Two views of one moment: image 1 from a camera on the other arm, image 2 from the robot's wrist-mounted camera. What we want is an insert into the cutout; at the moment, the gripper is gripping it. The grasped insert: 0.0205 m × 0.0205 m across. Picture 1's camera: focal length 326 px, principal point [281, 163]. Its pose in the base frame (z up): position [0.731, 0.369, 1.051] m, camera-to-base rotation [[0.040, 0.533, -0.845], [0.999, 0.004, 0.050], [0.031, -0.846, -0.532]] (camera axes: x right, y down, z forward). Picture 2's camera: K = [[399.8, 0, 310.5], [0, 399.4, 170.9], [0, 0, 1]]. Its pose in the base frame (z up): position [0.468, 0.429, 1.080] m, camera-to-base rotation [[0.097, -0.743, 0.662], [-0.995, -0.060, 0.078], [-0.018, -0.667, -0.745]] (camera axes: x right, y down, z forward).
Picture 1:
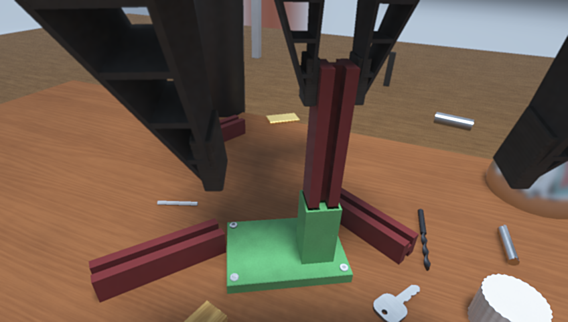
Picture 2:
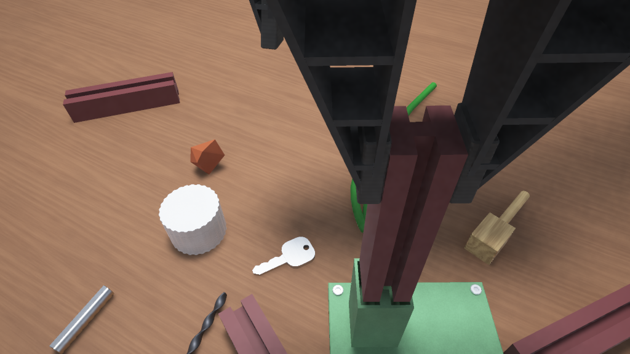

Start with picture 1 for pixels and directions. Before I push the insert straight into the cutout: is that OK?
Yes. It's lined up and straight, so guide it straight in.
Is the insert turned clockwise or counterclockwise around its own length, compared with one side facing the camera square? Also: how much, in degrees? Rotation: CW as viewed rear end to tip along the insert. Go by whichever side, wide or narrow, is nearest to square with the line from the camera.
Counterclockwise, 18°
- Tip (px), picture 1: [320, 197]
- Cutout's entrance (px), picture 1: [320, 199]
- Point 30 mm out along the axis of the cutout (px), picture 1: [324, 162]
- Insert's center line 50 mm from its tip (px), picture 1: [327, 132]
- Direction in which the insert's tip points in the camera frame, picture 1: [-0.03, 0.85, 0.53]
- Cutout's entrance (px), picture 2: [382, 282]
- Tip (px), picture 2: [383, 279]
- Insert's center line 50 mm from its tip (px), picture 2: [400, 215]
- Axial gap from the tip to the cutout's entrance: 2 mm
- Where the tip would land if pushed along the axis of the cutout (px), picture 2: [383, 281]
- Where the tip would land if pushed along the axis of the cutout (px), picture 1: [319, 199]
